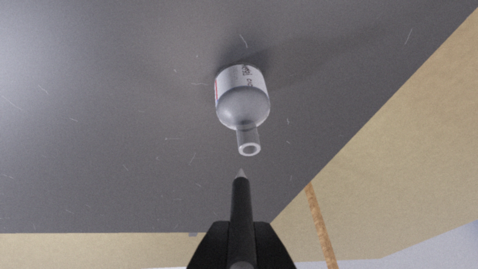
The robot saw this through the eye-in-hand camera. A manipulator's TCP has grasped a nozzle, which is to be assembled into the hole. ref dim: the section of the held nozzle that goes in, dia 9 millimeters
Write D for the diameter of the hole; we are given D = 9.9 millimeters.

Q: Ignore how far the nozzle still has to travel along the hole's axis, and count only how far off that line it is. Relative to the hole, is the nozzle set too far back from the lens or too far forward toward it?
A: Too far back from the lens, 3 mm.

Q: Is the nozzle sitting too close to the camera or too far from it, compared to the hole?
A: Too far

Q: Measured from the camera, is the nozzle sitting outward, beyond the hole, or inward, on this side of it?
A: Outward

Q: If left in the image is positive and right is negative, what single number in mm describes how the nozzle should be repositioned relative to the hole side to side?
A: -8 mm

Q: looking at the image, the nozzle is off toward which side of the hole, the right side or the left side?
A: the left side

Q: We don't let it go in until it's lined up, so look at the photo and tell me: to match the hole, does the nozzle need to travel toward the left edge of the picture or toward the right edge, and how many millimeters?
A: Toward the right edge, 8 mm

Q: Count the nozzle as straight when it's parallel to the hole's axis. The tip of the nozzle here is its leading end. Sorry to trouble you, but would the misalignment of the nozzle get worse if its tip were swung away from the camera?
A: Yes

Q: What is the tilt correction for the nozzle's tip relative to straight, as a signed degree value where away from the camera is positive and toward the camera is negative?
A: -34°

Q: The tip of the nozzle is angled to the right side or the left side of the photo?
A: It is angled to the right side.

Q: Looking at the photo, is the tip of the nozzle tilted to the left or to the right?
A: To the right.
